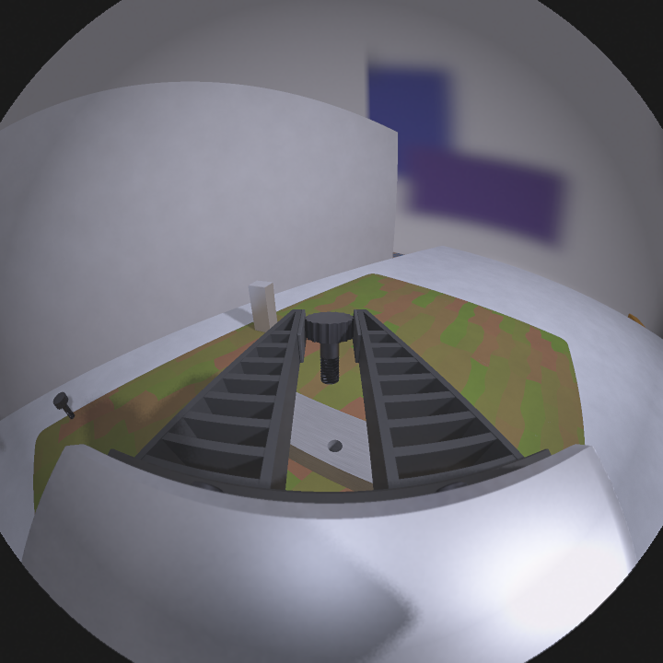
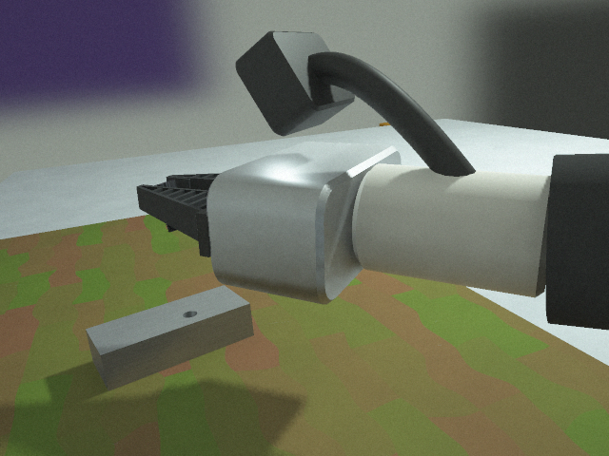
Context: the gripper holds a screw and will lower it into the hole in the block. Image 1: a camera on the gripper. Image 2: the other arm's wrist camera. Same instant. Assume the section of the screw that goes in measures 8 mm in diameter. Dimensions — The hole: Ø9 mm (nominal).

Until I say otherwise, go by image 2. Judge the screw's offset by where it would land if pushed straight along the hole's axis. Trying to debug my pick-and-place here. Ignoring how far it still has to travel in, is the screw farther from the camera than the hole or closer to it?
Closer
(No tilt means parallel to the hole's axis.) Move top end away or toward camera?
toward
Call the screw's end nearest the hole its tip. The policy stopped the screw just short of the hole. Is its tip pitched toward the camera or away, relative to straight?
Its tip is pitched toward the camera.
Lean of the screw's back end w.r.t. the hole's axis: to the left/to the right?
Left
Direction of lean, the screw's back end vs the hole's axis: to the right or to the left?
Left
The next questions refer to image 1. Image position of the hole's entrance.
(334, 445)
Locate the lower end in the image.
(329, 380)
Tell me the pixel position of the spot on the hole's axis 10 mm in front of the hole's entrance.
(335, 436)
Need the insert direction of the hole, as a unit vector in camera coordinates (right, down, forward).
[0.00, 0.86, 0.51]
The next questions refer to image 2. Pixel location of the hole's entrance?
(189, 314)
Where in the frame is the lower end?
(174, 230)
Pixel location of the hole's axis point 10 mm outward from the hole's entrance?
(187, 299)
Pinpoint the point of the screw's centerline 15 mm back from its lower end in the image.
(165, 205)
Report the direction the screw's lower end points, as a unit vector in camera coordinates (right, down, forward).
[0.29, 0.94, 0.19]
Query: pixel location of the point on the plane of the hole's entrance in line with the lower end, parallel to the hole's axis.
(189, 316)
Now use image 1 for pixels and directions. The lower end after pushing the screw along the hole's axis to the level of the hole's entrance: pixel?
(329, 448)
